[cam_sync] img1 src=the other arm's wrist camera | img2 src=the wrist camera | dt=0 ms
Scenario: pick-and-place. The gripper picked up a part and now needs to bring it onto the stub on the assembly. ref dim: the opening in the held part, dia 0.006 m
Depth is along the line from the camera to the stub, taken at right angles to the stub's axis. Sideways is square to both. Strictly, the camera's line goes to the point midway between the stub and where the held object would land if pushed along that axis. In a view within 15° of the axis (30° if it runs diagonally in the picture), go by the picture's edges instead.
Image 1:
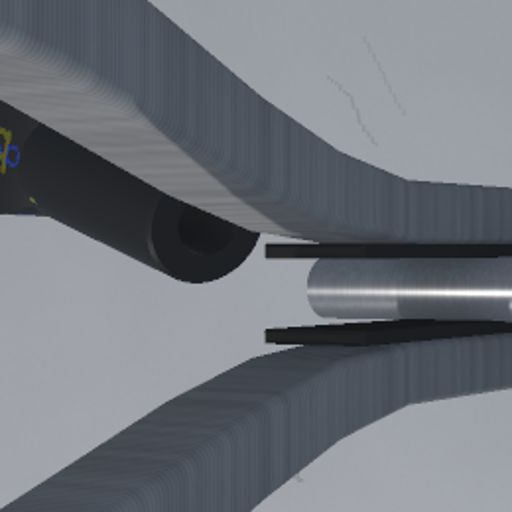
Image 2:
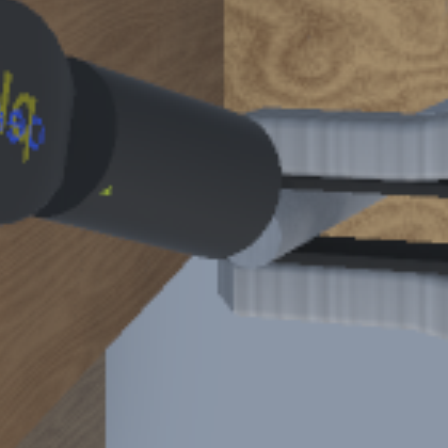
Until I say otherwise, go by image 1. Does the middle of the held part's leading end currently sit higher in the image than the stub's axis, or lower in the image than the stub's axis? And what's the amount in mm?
higher, 5.8 mm
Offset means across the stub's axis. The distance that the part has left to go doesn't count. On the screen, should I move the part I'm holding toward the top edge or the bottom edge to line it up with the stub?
bottom
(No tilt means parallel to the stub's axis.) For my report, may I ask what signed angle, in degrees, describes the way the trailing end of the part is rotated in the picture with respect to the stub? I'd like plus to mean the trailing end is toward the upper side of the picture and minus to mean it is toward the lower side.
+15°
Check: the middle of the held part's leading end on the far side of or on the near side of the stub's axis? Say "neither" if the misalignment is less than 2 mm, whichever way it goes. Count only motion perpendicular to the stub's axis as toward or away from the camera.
neither
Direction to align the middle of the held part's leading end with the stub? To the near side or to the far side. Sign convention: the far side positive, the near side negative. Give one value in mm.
1.3
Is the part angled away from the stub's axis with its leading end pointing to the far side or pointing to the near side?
near side
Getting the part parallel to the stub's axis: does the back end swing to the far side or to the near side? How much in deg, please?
near side, 15°
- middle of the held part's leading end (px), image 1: [209, 223]
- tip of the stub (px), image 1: [327, 287]
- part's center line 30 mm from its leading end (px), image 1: [40, 148]
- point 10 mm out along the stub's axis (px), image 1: [235, 286]
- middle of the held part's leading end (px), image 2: [219, 185]
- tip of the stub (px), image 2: [249, 234]
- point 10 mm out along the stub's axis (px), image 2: [211, 254]
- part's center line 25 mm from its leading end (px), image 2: [30, 129]
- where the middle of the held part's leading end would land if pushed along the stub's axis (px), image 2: [264, 166]
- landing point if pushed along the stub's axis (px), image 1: [317, 222]
